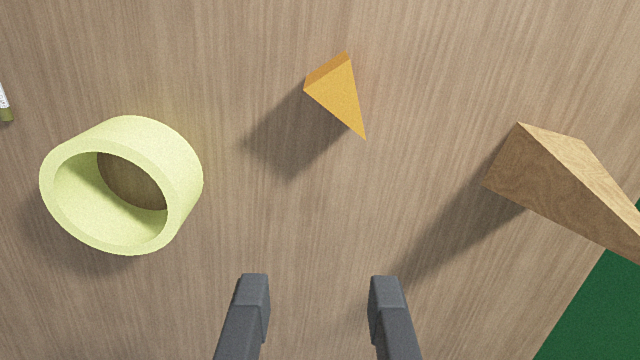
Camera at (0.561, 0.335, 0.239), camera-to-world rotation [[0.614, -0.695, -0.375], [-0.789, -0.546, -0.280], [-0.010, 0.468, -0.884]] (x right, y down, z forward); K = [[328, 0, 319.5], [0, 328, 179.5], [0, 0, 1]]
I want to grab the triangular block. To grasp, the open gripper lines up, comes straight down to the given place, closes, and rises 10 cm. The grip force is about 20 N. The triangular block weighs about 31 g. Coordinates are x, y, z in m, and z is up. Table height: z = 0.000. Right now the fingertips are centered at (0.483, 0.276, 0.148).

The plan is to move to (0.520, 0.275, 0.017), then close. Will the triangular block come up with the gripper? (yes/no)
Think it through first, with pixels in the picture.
Open fingertips: (327, 117) and (381, 118)
Their height above the table: 0.017 m
Way in: clear.
The fingers overlap it by 0.028 m from their tips.
Width at the pads: 0.011 m
Once gripped, the pads press on it about 20° from head-on.
Weight: about 31 g
Center of mass: (338, 89), 0.022 m horizontally from the middle of where it's gripped
The pads can hold that.
Answer: yes
